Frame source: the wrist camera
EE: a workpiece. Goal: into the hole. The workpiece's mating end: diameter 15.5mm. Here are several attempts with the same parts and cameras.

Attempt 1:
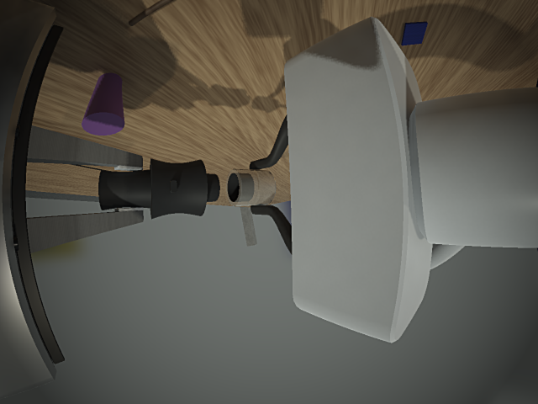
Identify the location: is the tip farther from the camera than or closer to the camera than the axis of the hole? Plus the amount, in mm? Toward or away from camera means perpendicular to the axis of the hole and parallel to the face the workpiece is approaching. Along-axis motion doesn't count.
0.0 mm
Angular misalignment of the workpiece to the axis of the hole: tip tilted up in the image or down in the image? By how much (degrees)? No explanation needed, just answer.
0 degrees
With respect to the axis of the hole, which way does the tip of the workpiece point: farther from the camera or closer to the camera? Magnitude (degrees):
0 degrees
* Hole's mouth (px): [233, 187]

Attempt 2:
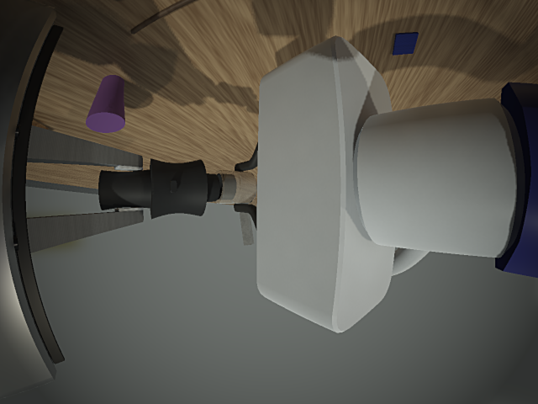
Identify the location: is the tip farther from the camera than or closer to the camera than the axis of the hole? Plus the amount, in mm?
16.8 mm closer
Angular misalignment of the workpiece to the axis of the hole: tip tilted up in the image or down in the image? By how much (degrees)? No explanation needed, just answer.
2 degrees up
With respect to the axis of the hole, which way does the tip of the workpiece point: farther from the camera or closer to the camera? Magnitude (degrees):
0 degrees
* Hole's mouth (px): [217, 186]

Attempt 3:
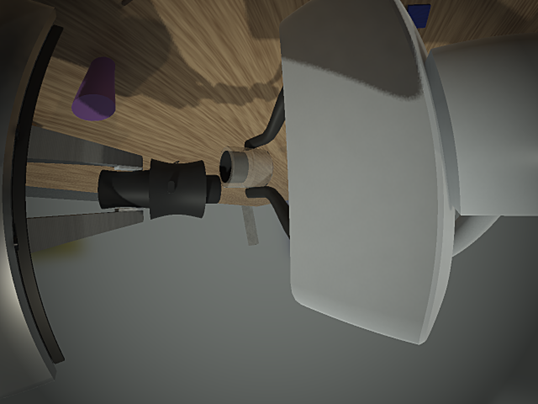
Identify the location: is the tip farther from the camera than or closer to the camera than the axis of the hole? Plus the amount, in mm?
5.8 mm farther
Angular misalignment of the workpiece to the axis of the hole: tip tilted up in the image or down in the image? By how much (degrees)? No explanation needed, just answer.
1 degree down
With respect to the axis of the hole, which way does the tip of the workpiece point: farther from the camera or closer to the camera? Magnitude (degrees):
5 degrees closer
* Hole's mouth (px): [225, 166]

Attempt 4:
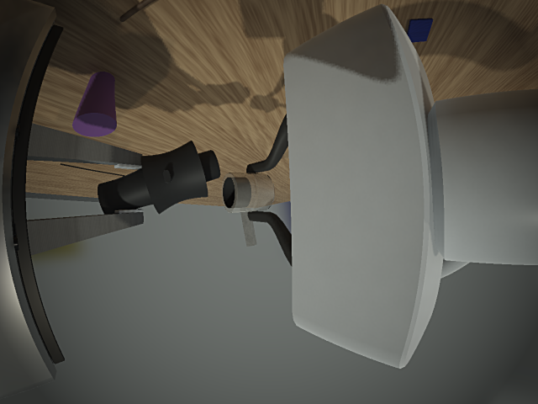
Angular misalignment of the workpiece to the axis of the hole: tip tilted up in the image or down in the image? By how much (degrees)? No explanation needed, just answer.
18 degrees up
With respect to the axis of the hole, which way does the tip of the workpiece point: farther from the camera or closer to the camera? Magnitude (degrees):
9 degrees closer
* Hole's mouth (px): [228, 192]

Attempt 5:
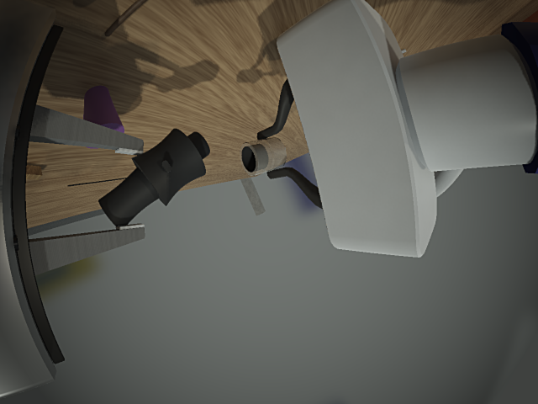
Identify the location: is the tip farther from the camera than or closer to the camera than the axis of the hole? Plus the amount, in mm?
2.9 mm closer
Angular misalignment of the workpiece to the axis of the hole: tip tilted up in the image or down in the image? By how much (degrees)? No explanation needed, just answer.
20 degrees up
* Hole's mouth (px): [248, 159]

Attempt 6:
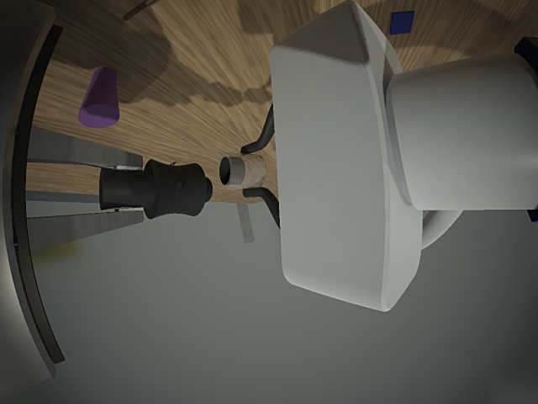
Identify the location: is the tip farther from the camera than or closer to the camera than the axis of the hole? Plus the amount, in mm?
6.5 mm farther
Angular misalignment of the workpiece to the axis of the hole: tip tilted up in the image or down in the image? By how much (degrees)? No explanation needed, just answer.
3 degrees down
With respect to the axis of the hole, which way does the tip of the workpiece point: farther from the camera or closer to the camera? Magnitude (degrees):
16 degrees farther
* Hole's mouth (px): [224, 170]

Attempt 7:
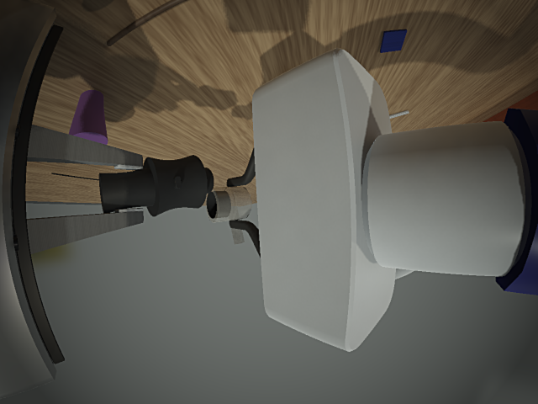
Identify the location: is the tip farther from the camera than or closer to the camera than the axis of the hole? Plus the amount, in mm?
3.6 mm closer
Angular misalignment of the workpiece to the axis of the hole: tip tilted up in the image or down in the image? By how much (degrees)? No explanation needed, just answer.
4 degrees up
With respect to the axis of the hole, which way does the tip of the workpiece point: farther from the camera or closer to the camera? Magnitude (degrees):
10 degrees farther
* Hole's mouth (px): [211, 205]

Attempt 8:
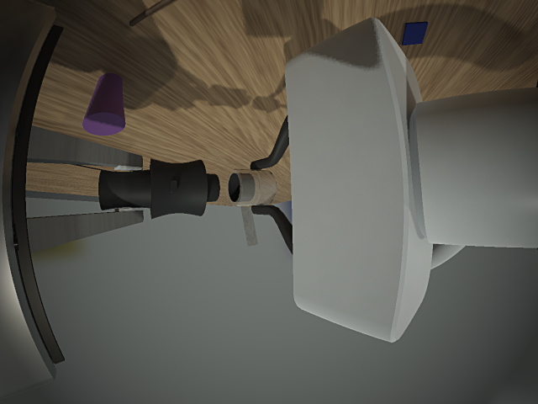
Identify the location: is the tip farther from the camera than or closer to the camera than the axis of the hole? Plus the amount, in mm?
0.0 mm
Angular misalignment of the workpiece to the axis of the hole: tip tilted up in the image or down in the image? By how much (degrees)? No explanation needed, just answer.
0 degrees
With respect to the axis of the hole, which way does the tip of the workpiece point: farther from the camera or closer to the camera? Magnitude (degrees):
0 degrees
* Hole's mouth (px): [233, 187]
